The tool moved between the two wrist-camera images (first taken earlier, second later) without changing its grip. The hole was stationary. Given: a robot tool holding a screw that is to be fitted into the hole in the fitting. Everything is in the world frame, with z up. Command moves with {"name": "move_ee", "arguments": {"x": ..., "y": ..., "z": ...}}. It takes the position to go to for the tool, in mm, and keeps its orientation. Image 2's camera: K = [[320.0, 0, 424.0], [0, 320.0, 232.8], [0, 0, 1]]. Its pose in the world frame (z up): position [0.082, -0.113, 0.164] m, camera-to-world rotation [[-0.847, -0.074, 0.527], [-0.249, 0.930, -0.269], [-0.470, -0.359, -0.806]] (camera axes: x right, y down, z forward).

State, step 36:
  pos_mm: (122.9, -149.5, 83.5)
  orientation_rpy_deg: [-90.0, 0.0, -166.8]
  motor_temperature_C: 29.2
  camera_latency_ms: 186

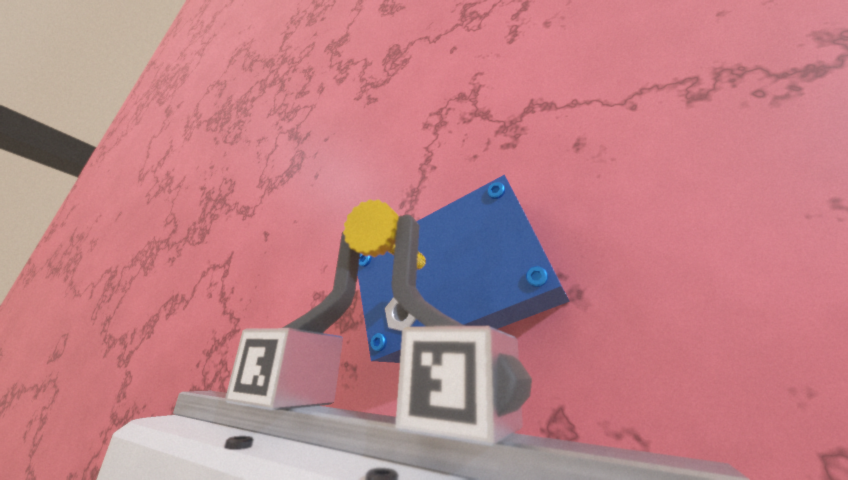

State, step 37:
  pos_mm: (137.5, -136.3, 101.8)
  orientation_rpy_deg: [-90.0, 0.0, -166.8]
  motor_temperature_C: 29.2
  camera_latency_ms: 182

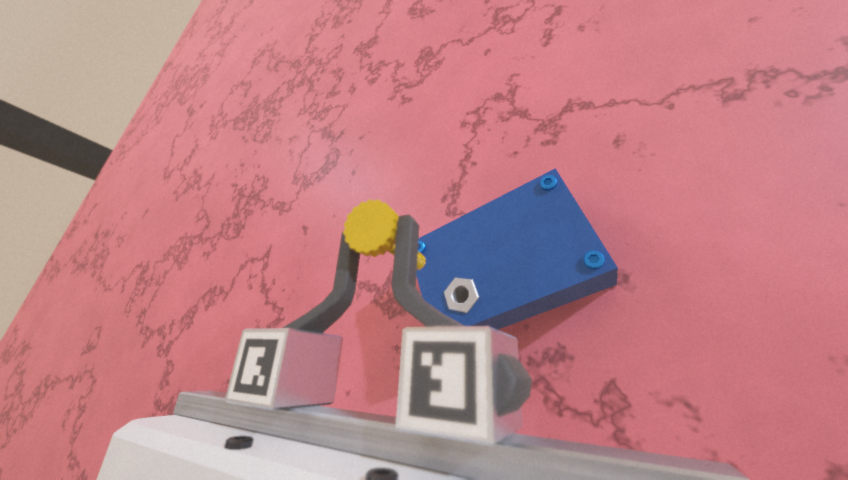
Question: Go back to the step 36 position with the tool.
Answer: {"name": "move_ee", "arguments": {"x": 122.9, "y": -149.5, "z": 83.5}}
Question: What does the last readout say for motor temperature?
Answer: 29.2 C
